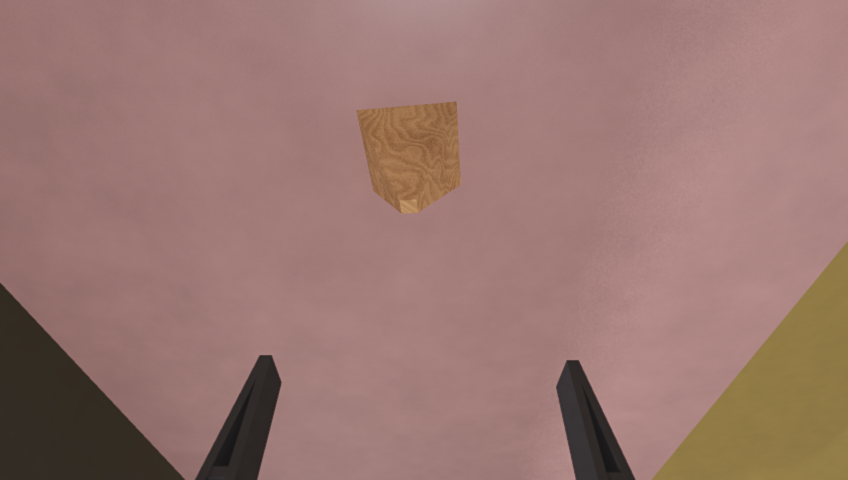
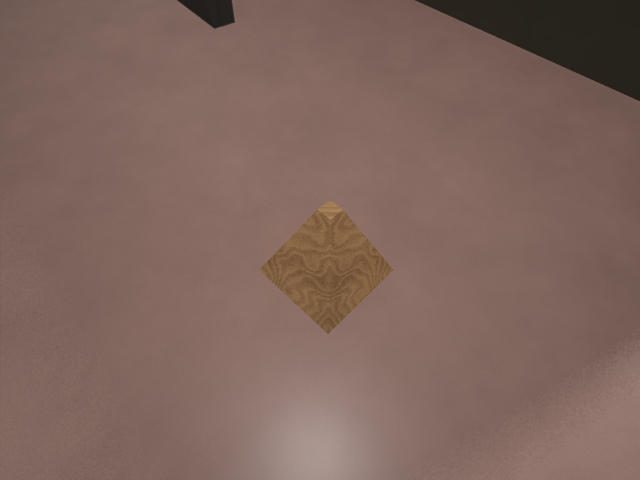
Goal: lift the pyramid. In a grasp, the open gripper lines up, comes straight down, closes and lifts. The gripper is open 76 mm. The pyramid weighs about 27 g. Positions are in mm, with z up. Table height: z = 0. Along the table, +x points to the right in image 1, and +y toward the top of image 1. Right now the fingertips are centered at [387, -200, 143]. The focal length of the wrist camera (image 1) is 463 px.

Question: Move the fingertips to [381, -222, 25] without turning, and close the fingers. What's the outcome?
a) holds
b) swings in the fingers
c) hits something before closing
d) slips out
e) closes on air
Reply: a

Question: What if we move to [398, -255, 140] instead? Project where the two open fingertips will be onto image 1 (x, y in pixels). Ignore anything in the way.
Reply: [341, 449] and [557, 452]

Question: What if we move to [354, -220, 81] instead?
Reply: [242, 258] and [435, 261]
